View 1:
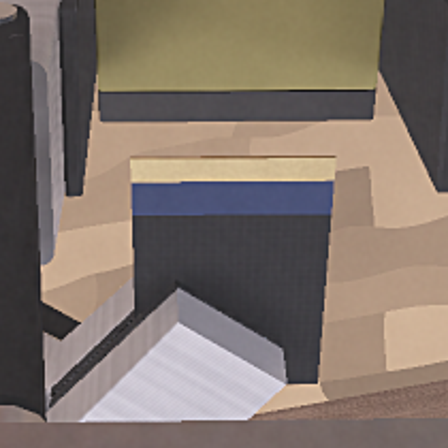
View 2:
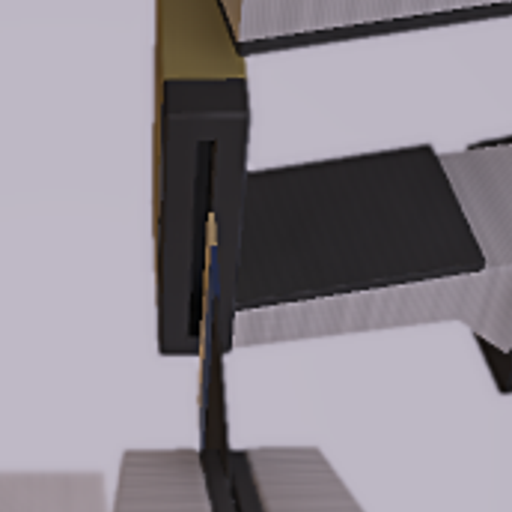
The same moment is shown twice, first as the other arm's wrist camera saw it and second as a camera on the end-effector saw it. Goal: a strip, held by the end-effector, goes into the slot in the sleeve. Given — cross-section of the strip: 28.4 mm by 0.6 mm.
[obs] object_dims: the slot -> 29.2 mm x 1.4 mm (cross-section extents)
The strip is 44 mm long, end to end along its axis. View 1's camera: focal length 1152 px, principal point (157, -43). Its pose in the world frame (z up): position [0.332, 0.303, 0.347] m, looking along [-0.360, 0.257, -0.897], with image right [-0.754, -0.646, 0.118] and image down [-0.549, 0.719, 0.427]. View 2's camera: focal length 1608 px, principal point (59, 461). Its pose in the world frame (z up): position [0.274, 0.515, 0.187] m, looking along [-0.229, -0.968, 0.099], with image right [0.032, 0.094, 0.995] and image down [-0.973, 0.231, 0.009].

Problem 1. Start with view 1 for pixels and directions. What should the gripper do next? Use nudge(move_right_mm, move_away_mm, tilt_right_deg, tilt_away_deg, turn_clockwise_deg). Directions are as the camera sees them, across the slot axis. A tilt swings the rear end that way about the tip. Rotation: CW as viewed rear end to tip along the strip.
nudge(0.0, 0.0, 0, 0, 0)

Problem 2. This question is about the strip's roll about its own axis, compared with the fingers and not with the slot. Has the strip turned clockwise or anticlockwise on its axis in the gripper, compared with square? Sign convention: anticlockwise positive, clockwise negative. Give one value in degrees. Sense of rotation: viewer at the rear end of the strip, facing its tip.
0
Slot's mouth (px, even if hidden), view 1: (234, 104)
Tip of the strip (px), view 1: (233, 157)
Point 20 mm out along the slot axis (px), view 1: (231, 219)
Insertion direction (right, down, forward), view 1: [-0.01, -0.88, -0.48]
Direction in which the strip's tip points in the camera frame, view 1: [-0.01, -0.88, -0.48]
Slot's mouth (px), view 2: (200, 247)
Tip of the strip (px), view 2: (205, 313)
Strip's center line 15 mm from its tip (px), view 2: (213, 434)
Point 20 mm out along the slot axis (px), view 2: (210, 402)
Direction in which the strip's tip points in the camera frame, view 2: [0.00, -0.82, 0.58]
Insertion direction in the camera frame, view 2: [0.00, -0.82, 0.58]
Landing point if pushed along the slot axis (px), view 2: (200, 247)
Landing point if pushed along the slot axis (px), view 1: (234, 104)

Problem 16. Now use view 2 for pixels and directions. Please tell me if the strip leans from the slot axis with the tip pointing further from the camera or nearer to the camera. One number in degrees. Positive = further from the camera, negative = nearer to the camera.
0
